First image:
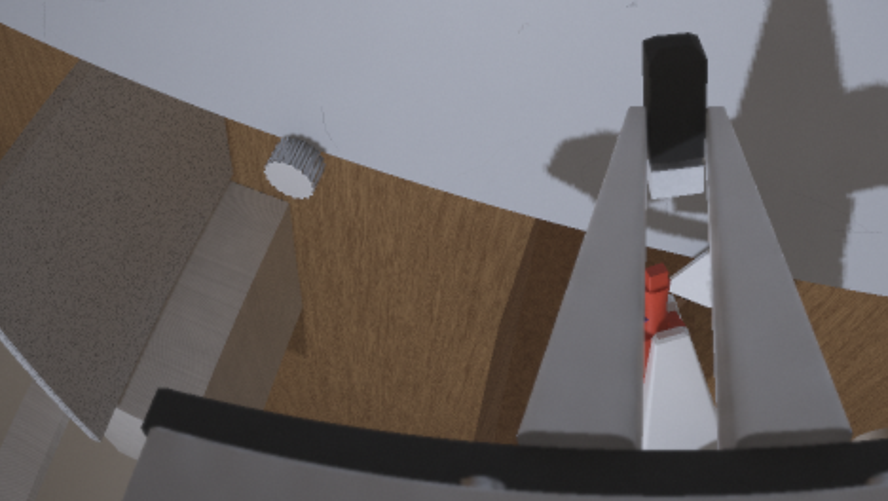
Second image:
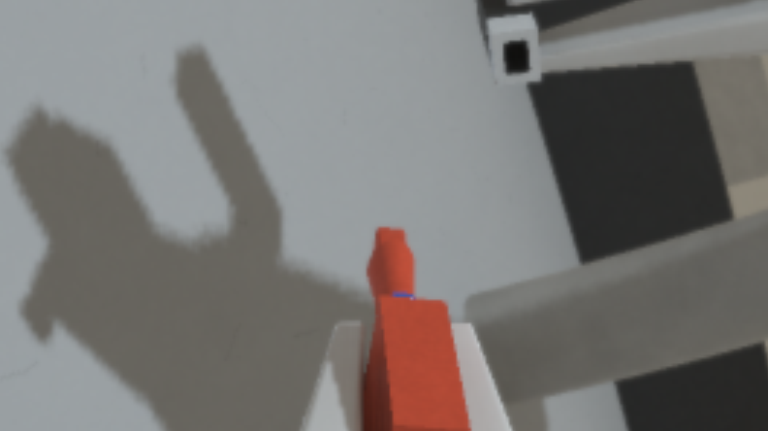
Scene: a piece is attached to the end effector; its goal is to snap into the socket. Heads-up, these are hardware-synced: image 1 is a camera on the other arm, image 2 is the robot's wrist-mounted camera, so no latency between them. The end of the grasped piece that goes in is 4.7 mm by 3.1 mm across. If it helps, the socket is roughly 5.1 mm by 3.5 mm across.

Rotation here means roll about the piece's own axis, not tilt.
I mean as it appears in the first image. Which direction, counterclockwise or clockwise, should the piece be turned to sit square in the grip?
clockwise

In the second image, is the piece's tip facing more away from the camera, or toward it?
away

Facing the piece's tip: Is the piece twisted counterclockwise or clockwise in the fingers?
counterclockwise

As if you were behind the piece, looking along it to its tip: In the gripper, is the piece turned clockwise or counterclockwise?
clockwise

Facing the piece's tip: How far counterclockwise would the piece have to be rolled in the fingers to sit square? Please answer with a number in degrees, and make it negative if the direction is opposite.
-8
